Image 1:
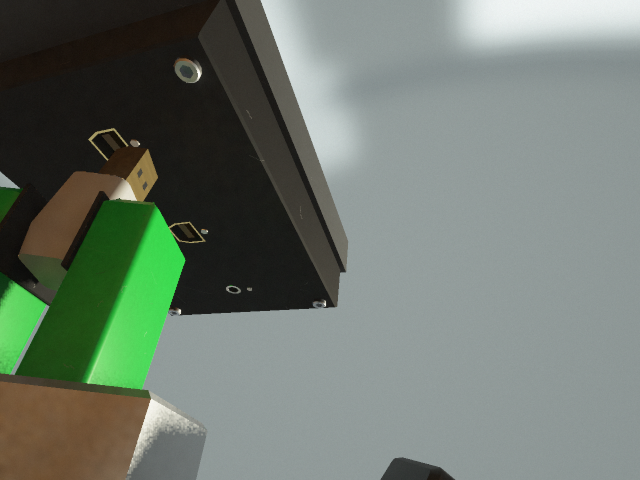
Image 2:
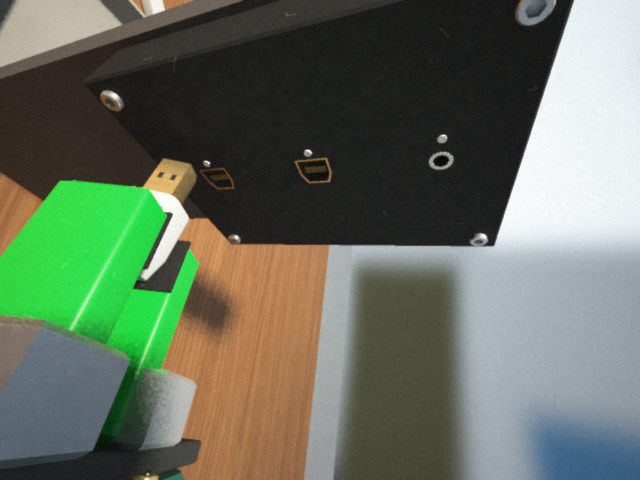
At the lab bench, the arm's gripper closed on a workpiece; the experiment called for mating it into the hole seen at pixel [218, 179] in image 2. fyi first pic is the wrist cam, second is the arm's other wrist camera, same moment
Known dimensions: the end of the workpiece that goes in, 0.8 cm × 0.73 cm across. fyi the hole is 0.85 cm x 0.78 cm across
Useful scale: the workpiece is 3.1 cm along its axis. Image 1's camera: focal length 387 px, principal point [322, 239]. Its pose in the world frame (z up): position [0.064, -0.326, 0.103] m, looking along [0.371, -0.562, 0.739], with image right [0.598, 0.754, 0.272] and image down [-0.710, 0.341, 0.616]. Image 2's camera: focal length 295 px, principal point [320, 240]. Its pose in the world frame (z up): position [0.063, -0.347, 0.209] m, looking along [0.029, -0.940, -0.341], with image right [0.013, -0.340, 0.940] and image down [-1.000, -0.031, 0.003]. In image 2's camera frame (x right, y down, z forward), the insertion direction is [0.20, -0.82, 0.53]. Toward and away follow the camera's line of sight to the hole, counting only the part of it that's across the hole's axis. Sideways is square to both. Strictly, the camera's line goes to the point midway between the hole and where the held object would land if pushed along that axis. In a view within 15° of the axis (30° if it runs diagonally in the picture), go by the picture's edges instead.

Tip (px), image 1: [137, 160]
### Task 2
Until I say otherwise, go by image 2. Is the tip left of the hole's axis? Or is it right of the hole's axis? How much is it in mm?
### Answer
Left, 9.8 mm
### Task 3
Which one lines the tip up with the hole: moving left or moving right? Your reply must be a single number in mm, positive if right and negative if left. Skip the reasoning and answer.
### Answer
+9.8
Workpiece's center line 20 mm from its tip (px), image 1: [91, 226]
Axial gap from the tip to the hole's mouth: 8.5 mm
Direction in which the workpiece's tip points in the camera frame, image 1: [0.13, -0.75, 0.65]
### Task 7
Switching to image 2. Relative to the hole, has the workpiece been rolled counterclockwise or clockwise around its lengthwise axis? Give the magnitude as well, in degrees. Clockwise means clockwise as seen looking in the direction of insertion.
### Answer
Clockwise, 19 degrees
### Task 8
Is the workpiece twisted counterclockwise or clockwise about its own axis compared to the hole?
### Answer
Clockwise
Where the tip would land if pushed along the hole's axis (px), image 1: [151, 137]
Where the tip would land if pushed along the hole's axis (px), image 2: [195, 150]
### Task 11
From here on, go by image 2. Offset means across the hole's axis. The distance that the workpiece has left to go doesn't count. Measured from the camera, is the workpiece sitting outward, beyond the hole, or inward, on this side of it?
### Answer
Inward
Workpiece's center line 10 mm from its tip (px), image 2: [164, 197]
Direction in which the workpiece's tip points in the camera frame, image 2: [0.24, -0.83, 0.50]
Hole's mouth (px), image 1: [112, 147]
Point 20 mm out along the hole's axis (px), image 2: [192, 228]
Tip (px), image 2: [182, 170]
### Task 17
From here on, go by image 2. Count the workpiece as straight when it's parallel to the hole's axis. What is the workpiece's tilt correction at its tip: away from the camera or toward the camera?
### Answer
The tip needs 3° away from the camera.
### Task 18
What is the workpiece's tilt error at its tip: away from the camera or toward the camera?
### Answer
The tip is off by 3° toward the camera.
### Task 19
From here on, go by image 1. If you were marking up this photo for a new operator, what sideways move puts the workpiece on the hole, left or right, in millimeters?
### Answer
Left, 5.8 mm
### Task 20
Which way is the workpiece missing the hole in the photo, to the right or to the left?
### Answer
It's missing it to the right.
